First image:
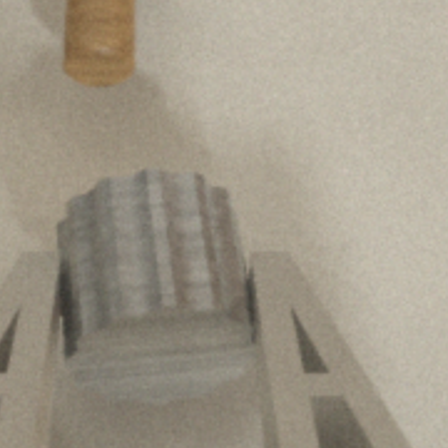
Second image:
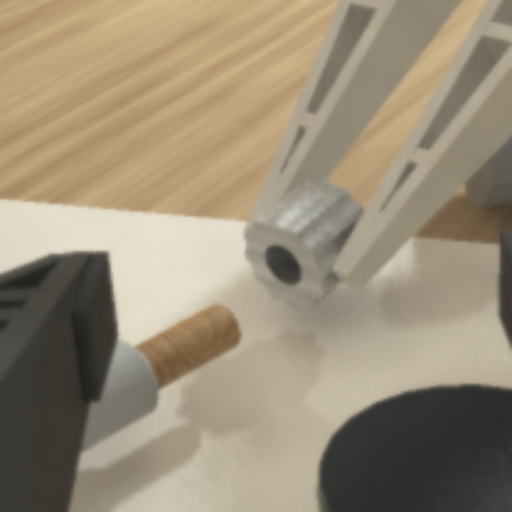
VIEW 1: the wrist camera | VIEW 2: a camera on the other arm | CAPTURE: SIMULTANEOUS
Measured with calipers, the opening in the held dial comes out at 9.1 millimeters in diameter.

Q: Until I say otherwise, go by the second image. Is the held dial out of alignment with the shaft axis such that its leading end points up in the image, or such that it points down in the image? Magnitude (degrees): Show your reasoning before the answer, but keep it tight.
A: Leading end at (283, 265)
10 mm back along its center line: (314, 239)
If it were straight, that would be at (319, 246)
The difference has a component of 8.6 px up in the image
At about 5.11 px/mm, that's 8.6 / 5.11 = 1.7 mm
Its back end leans asin(1.7 / 10) = 10° that way, so its leading end points down in the image
Answer: Down, 10 degrees

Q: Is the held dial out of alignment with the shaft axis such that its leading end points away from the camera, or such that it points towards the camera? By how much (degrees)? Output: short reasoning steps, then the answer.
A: Leading end at (283, 265)
10 mm back along its center line: (314, 239)
If it were straight, that would be at (319, 246)
The difference has a component of 0.2 px away from the camera
At about 3.16 px/mm, that's 0.2 / 3.16 = 0.1 mm
Its back end leans asin(0.1 / 10) = 1° that way, so its leading end points towards the camera
Answer: Towards, 1 degree

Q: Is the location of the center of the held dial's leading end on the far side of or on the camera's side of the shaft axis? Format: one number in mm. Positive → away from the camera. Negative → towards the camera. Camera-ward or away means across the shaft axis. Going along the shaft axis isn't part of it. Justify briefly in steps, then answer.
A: The second image: leading end at (283, 265), shaft at (226, 324)
The first image: leading end at (146, 222), shaft at (98, 70)
Let g be the gap along the axis, d the offset away from the second image's camera, and s the offset downward in the second image
s ≈ -4.8 mm
In the second image it looks 15.3 mm out along the axis: 0.83 g - 0.55 d - 0.01 s = 15.3
In the first image it looks 16.6 mm out along the axis: 0.85 g + 0.29 d + 0.44 s = 16.6
Solving: g = 20.8 mm, d = 3.6 mm
Answer: 3.6

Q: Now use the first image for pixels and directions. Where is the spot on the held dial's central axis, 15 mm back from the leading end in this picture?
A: (161, 345)

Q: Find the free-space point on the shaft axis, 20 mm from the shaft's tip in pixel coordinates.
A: (94, 222)

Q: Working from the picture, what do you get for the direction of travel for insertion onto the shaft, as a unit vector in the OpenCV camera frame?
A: [0.00, -0.79, 0.61]

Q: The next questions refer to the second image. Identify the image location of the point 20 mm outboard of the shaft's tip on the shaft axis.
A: (302, 283)

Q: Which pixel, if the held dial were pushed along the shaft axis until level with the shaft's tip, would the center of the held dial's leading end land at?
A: (203, 307)

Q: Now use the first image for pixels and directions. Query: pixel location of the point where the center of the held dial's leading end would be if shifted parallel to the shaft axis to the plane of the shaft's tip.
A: (147, 63)

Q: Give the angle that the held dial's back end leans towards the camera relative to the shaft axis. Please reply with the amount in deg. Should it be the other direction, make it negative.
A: 8
